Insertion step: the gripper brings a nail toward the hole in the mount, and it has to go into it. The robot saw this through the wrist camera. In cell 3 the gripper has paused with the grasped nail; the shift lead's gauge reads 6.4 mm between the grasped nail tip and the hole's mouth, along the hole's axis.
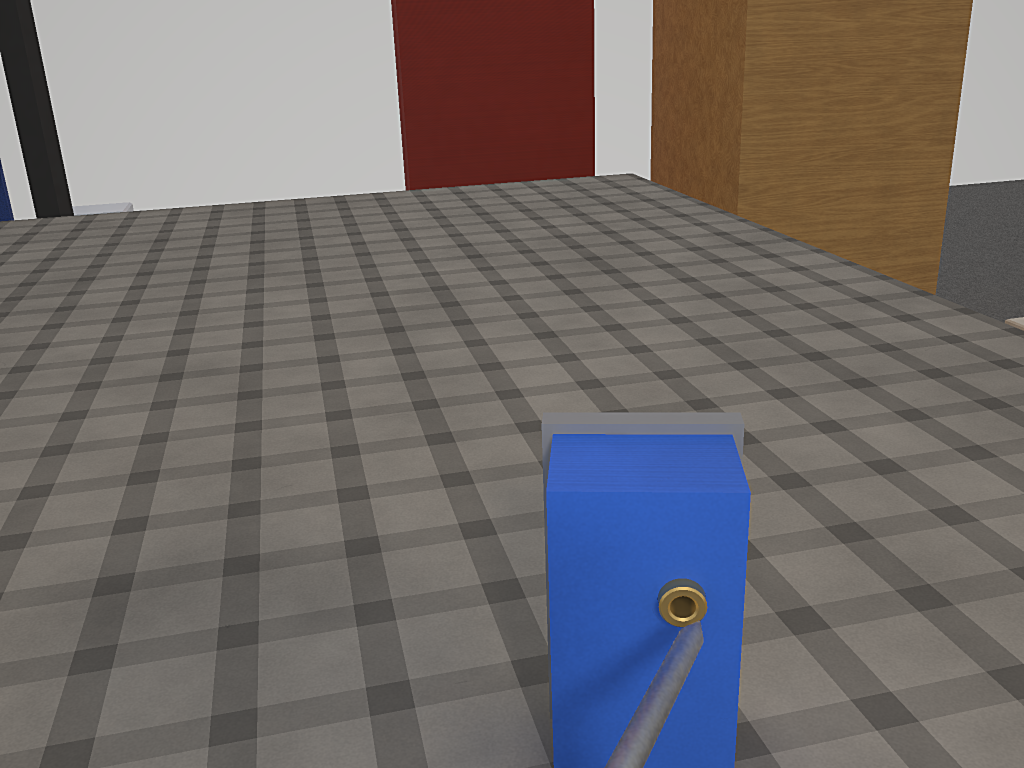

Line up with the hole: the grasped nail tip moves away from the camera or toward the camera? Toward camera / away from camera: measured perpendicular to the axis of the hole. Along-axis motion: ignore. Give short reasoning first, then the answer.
Leading end at [698, 622], hole at [683, 608]
Gap along the axis ≈ 6.4 mm
Pushed straight in, it lands at [695, 602]
Its miss has a component of 4.7 px toward the camera
Scale that way ≈ 4.47 px/mm
Offset = 4.7 / 4.47 = 1.1 mm
=> away
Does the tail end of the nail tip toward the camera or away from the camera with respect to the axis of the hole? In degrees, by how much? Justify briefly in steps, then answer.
Leading end at [698, 622]
30 mm back along its center line: [658, 701]
If it were straight, that would be at [717, 738]
The difference has a component of 33.7 px toward the camera
At about 5.24 px/mm, that's 33.7 / 5.24 = 6.4 mm
Its tail end leans asin(6.4 / 30) = 12° that way, so its leading end points away from the camera
=> toward, 12 degrees
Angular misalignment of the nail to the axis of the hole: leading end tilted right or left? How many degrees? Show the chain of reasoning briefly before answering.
Leading end at [698, 622]
30 mm back along its center line: [658, 701]
If it were straight, that would be at [717, 738]
The difference has a component of 53.5 px left
At about 6.53 px/mm, that's 53.5 / 6.53 = 8.2 mm
Its tail end leans asin(8.2 / 30) = 16° that way, so its leading end points right
=> right, 16 degrees
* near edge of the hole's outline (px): [681, 597]
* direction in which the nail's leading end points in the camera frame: [0.39, -0.18, 0.90]
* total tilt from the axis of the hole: 20 degrees
